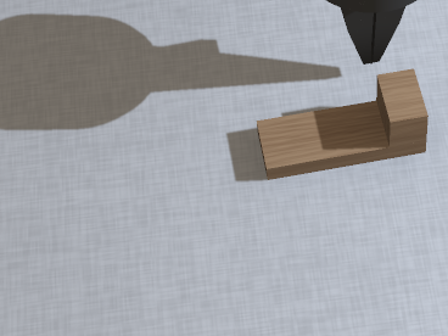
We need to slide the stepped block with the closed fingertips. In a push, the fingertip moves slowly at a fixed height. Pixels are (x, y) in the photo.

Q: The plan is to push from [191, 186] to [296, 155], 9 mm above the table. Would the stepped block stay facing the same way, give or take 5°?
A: Yes
